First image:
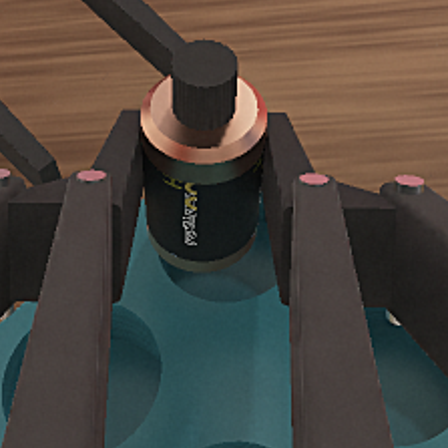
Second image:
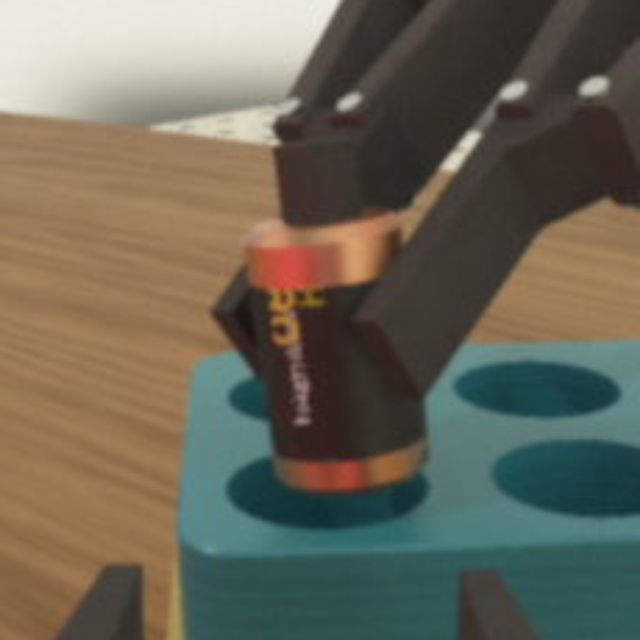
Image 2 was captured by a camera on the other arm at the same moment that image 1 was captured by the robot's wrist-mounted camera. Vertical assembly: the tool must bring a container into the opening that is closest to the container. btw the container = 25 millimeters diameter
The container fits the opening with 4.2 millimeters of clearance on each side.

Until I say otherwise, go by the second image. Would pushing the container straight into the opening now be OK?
No. Tilt the container's upper end 6° to the right and 5° nearer to the camera, pivoting on its lower end. Move the container 4.3 mm to the left and 3.8 mm further from the camera. Then guide it straight in.
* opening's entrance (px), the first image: [228, 235]
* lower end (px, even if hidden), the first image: [201, 228]
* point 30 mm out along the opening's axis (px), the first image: [212, 153]
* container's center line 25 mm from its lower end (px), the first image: [203, 159]
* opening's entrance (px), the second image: [327, 486]
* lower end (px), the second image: [354, 474]
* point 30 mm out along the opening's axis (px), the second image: [325, 309]
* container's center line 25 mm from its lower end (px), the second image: [335, 322]
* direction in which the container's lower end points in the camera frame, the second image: [0.12, 0.96, 0.27]
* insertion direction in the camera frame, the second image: [0.02, 0.93, 0.36]
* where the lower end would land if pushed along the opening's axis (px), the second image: [354, 495]
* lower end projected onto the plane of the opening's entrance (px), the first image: [204, 237]

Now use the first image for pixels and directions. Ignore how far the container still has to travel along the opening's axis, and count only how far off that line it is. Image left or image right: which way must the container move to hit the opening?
Image right
